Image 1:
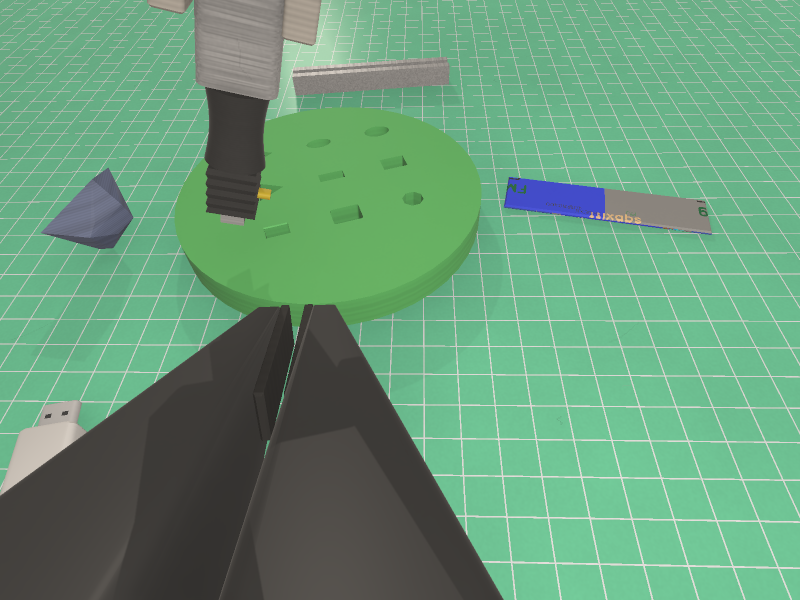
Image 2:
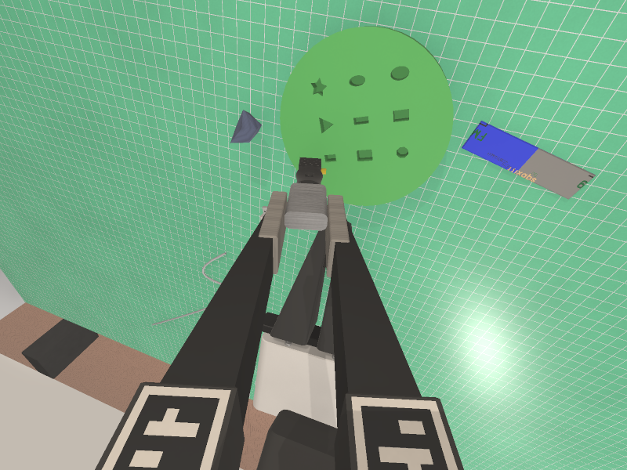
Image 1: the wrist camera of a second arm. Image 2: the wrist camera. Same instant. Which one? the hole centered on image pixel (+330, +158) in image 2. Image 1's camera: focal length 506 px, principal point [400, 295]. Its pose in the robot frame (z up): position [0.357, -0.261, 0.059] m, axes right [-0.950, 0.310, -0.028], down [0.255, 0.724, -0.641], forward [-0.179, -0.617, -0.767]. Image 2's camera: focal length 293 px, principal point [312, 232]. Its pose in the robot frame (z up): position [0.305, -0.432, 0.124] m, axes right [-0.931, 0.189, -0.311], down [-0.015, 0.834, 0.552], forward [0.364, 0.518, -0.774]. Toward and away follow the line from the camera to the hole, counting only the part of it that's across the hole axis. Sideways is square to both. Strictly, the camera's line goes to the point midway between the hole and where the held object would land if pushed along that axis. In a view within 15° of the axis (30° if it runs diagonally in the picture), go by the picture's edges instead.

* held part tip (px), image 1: [233, 220]
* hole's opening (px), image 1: [276, 230]
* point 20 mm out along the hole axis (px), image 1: [259, 173]
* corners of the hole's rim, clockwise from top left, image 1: [263, 228], [286, 223], [289, 232], [265, 237]
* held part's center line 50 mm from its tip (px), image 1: [240, 31]
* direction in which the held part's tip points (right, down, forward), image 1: [-0.26, 0.68, 0.69]
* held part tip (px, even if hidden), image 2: [310, 164]
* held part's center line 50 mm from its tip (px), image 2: [307, 202]
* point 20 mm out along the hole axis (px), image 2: [320, 171]
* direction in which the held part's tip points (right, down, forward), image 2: [0.02, -0.54, 0.84]
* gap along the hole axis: 7.1 mm
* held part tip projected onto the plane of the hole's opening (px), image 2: [314, 159]
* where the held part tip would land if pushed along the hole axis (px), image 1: [240, 239]
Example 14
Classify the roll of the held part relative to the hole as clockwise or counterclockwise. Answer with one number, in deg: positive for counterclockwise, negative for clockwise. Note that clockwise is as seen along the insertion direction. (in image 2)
-14.5
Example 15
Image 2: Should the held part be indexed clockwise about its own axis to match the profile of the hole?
no
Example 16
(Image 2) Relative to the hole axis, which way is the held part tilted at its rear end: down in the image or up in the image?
up
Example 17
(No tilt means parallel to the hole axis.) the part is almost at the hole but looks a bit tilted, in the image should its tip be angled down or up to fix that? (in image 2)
its tip should be angled up.
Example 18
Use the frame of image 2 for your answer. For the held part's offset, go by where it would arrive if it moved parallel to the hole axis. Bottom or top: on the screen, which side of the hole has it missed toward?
bottom
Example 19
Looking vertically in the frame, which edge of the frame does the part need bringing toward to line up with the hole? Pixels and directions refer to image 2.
The top edge
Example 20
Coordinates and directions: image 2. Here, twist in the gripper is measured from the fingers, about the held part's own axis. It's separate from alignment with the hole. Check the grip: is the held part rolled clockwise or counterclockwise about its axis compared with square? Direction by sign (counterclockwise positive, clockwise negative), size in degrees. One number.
0.0
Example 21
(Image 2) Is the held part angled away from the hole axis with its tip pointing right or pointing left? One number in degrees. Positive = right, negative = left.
-17.0
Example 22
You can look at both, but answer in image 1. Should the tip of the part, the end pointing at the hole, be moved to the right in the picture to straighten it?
Yes
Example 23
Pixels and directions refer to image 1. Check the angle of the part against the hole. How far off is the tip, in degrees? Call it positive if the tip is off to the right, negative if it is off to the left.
-17.1°
